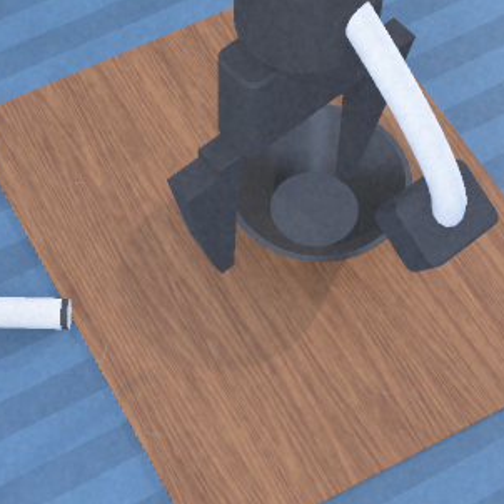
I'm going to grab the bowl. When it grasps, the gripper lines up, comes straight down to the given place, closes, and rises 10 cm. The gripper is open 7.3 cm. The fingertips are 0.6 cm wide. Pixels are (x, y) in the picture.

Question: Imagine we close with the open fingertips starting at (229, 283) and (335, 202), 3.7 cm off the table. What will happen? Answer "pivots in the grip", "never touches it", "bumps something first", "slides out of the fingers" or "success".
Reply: never touches it
